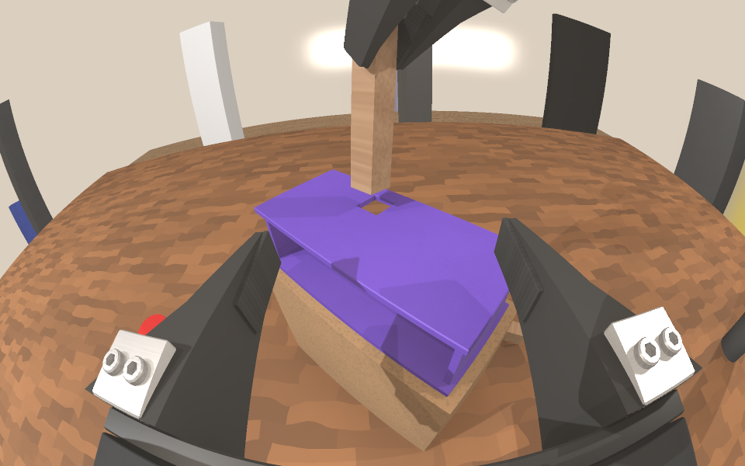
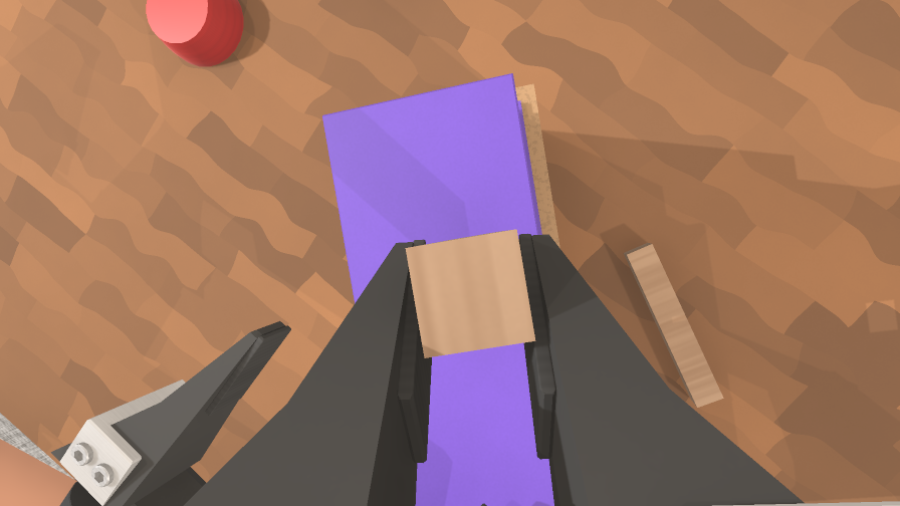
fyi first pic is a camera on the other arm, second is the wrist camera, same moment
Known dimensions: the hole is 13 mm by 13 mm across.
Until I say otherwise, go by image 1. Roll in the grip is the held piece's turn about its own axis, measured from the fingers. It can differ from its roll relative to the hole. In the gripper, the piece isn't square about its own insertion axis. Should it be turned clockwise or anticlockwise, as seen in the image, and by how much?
clockwise, 6°

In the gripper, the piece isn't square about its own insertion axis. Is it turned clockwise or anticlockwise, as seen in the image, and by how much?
anticlockwise, 6°

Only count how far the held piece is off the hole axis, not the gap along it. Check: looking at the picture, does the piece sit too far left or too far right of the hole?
Too far left

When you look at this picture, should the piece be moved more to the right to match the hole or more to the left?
right

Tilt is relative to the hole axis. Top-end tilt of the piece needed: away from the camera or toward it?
The top end needs tilting 6° toward the camera.

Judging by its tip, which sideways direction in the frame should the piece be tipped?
Right

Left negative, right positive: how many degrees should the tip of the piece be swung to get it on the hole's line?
5°

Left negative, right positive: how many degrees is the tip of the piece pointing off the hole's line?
-5°
